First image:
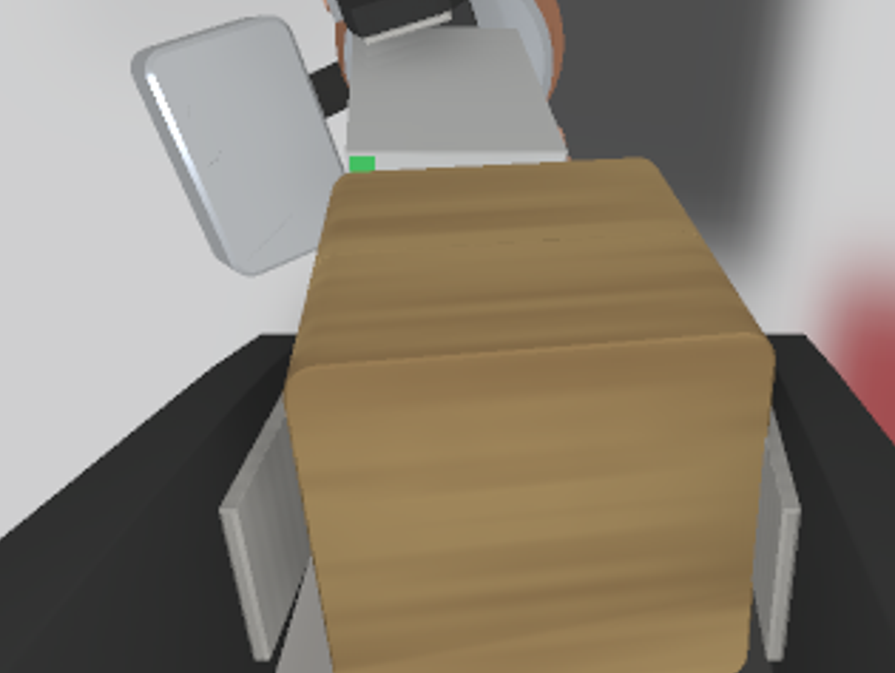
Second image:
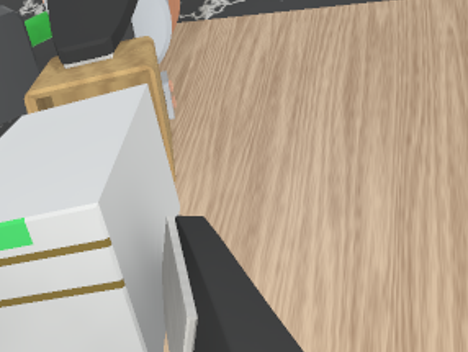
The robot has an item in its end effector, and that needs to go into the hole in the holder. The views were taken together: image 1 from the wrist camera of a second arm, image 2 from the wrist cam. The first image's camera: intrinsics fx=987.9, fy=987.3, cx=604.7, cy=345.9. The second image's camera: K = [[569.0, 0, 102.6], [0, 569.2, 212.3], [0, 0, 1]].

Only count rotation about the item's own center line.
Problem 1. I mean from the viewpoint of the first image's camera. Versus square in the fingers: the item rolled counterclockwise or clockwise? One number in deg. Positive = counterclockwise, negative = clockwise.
-18

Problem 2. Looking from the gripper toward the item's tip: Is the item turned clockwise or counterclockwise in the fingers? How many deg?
Counterclockwise, 18°

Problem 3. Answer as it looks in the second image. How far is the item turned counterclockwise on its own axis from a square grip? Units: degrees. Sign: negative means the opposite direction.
+18

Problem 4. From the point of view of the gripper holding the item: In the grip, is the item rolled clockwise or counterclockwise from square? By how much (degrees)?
Counterclockwise, 18°

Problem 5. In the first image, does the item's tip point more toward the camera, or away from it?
Toward

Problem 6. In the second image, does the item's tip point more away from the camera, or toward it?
Away
